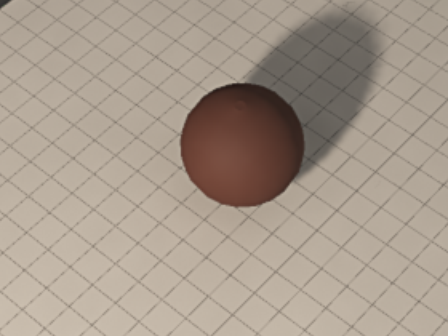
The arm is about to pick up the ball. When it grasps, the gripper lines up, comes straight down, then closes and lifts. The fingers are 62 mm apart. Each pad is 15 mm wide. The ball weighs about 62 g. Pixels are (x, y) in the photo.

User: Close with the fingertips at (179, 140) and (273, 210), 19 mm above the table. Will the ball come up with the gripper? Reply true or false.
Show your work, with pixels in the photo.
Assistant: Way in: clear.
The fingers overlap it by 39 mm from their tips.
Width at the pads: 56 mm
Once gripped, the pads press on it about 10° from head-on.
Weight: about 62 g
Center of mass: (242, 145), 13 mm horizontally from the middle of where it's gripped
The pads can hold that.
Answer: true
